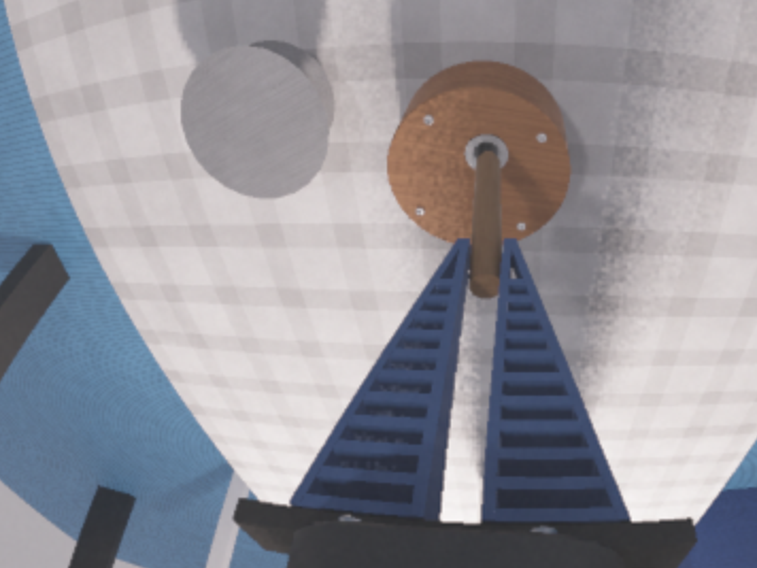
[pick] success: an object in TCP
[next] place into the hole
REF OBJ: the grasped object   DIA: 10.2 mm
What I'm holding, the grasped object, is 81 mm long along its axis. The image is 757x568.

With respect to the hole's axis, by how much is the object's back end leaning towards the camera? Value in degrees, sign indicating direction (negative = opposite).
0

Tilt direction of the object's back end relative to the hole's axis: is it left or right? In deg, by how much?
3° right

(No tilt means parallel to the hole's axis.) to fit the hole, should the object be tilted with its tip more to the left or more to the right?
right

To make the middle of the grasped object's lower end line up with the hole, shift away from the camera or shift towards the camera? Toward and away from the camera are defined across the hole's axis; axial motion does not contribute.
away

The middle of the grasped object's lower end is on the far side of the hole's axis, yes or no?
no
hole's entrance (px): [486, 154]
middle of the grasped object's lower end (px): [488, 156]
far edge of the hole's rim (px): [485, 164]
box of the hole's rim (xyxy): [474, 143, 498, 164]
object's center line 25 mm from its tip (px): [487, 187]
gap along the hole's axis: 10.5 mm
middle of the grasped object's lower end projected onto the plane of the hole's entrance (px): [489, 145]
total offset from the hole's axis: 4.6 mm
